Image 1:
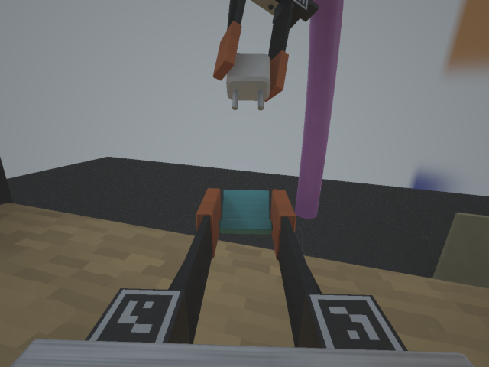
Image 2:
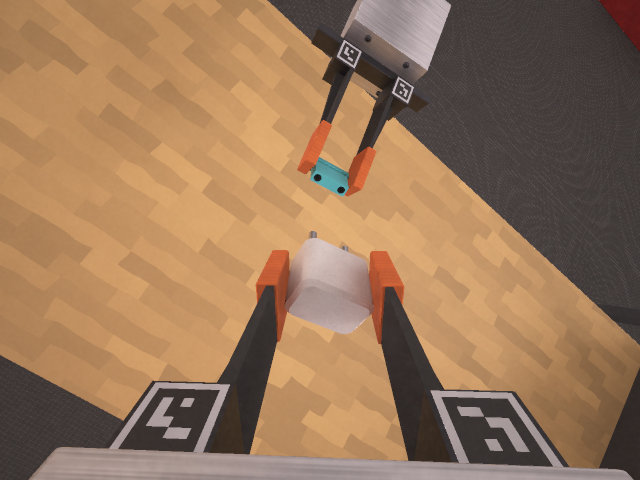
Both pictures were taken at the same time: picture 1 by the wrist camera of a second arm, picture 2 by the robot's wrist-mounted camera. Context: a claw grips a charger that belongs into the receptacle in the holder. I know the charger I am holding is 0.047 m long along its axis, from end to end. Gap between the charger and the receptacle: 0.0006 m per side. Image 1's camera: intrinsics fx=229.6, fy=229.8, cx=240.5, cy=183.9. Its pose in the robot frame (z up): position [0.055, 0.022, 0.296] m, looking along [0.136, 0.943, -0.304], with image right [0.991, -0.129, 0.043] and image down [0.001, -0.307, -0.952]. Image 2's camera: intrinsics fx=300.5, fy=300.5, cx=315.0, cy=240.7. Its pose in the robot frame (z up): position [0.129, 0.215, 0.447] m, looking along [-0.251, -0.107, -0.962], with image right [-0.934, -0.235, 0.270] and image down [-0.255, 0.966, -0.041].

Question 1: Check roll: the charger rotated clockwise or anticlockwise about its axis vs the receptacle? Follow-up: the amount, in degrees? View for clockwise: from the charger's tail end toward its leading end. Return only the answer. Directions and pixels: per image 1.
0°
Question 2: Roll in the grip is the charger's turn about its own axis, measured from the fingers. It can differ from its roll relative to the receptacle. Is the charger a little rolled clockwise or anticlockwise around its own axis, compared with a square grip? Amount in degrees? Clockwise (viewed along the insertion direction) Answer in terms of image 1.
clockwise, 30°
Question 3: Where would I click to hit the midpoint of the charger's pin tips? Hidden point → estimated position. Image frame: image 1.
[247, 108]
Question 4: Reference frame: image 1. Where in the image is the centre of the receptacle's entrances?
[246, 192]
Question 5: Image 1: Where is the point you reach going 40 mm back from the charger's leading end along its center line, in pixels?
[248, 70]
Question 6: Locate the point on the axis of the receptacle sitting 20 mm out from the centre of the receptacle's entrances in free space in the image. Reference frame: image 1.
[246, 164]
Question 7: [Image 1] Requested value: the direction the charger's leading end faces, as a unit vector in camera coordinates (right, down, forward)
[-0.03, 0.91, -0.42]
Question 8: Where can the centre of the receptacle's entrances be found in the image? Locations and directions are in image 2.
[329, 184]
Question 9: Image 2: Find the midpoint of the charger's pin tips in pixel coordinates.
[328, 241]
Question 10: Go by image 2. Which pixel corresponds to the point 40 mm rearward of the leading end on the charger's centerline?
[329, 298]
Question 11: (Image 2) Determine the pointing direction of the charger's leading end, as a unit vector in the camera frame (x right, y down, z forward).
[0.03, -0.60, 0.80]
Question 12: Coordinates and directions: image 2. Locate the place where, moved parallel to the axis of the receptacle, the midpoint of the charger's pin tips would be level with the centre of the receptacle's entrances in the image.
[328, 184]
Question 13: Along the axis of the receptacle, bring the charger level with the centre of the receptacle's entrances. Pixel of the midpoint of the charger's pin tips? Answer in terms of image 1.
[246, 193]
